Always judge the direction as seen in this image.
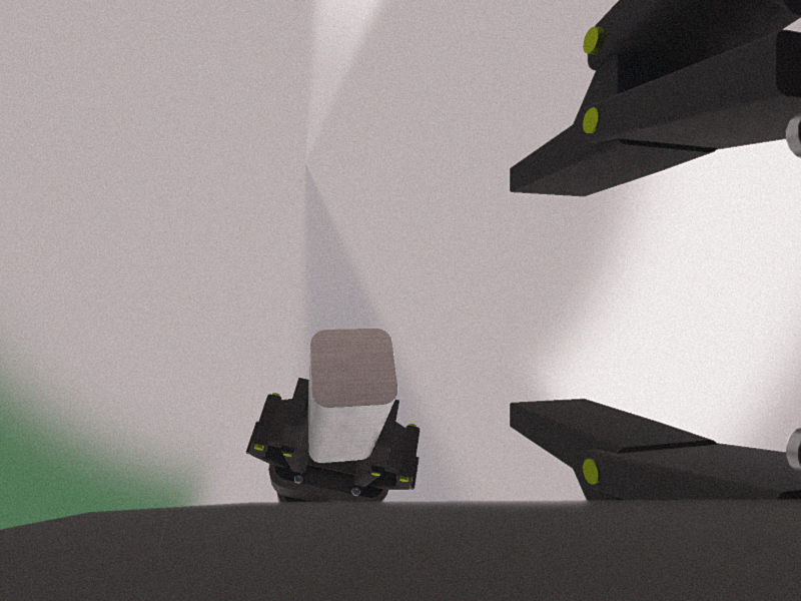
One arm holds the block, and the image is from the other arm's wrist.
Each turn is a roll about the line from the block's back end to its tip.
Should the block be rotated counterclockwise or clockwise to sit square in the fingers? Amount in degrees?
17° clockwise
